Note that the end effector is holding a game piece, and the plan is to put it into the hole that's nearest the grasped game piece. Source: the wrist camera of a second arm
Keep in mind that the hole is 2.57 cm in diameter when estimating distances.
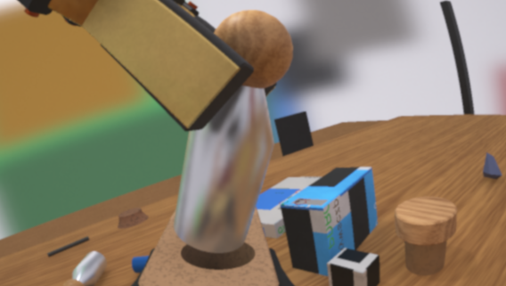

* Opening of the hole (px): [217, 251]
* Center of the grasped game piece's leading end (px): [209, 230]
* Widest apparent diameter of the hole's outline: 75 px
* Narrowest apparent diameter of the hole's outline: 32 px
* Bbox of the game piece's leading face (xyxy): [175, 210, 243, 252]
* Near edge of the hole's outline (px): [218, 269]
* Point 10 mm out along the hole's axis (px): [218, 224]
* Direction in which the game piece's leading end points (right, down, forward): [-0.19, 0.87, 0.45]
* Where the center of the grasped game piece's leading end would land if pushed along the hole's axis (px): [209, 252]
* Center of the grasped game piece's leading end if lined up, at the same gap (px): [218, 229]
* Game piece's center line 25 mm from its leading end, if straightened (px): [209, 155]
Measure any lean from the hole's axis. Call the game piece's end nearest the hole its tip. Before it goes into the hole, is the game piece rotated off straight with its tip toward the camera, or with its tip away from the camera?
It's rotated with its tip away from the camera.
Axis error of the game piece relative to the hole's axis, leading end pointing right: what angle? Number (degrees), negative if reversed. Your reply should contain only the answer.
-11
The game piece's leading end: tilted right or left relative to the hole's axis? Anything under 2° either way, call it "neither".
Left
